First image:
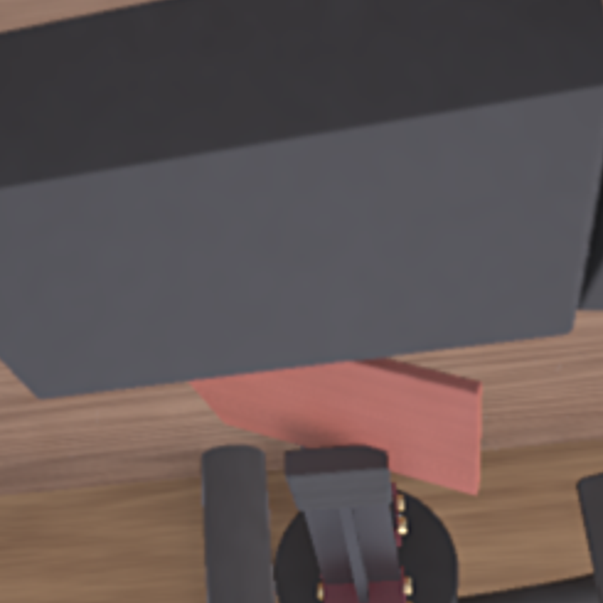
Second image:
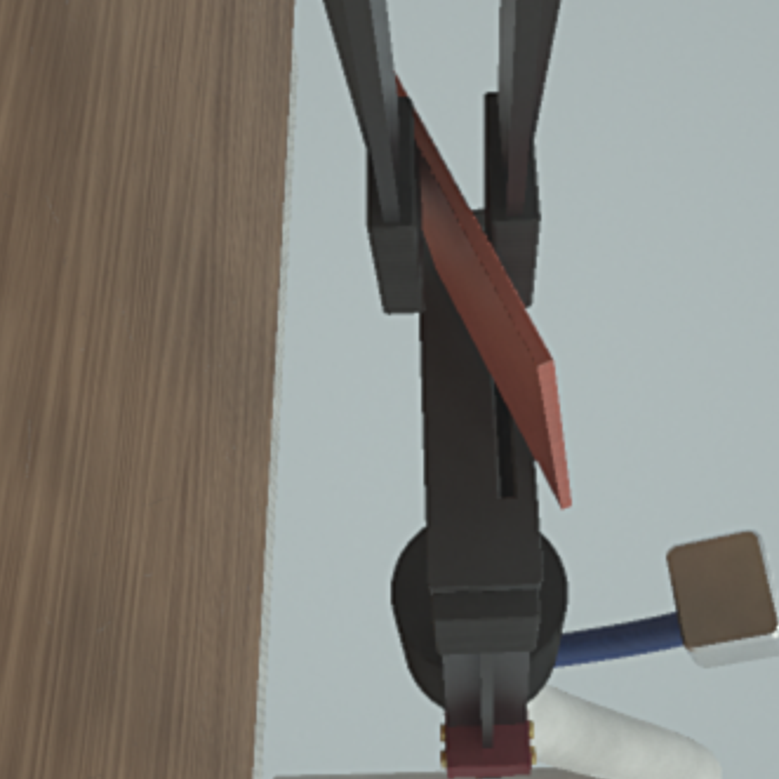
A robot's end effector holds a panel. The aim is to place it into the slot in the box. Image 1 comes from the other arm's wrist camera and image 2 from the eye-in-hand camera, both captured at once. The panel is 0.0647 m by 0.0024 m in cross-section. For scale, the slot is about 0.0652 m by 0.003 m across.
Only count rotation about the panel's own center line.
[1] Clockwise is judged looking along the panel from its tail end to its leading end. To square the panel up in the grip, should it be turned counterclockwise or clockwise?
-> clockwise
